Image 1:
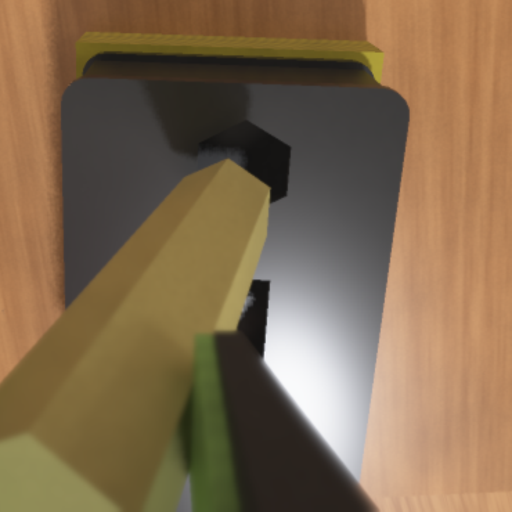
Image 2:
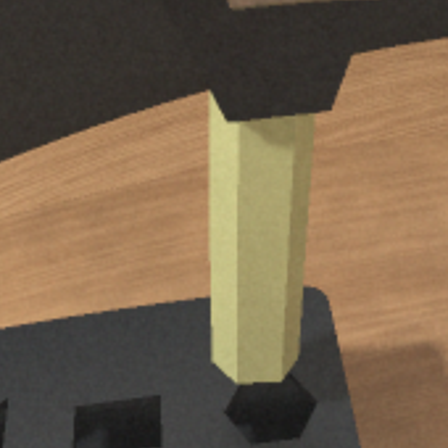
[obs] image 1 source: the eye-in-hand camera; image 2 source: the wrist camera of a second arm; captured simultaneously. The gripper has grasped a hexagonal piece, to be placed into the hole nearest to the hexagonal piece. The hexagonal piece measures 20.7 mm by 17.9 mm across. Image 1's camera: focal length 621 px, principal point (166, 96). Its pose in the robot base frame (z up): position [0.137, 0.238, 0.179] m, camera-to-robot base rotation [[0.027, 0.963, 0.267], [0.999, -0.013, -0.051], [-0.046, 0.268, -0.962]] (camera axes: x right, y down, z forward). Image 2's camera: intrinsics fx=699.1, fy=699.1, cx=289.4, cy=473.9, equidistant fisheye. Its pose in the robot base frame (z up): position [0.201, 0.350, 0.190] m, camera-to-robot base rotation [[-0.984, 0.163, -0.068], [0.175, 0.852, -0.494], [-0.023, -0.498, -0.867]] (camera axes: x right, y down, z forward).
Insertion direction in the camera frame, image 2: [0.02, 0.50, 0.87]
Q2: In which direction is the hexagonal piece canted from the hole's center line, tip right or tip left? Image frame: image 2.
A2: Left
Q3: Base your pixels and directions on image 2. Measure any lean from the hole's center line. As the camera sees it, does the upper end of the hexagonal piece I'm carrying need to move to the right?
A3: No
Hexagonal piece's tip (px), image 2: (255, 359)
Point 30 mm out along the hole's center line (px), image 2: (264, 327)
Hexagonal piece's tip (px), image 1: (225, 206)
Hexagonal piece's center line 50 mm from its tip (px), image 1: (154, 328)
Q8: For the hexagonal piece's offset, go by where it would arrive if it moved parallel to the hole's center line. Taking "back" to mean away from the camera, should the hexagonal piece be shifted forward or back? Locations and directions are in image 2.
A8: forward
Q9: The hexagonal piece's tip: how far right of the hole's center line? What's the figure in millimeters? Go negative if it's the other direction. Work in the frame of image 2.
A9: -2.8
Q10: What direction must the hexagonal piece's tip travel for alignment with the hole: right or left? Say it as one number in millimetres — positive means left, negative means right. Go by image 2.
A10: -2.8
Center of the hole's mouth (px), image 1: (243, 169)
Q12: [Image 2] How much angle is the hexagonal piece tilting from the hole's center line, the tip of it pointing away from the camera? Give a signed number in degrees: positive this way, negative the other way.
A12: -14
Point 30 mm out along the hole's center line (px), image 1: (255, 233)
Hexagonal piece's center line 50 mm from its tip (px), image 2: (260, 162)
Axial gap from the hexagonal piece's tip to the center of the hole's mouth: 13.9 mm
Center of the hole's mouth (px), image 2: (271, 407)
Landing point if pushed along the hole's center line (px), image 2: (258, 393)
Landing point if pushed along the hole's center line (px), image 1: (222, 179)
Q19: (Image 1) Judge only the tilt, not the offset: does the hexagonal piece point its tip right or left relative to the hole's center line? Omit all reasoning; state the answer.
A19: Right
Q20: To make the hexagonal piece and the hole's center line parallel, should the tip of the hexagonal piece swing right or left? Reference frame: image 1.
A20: Left
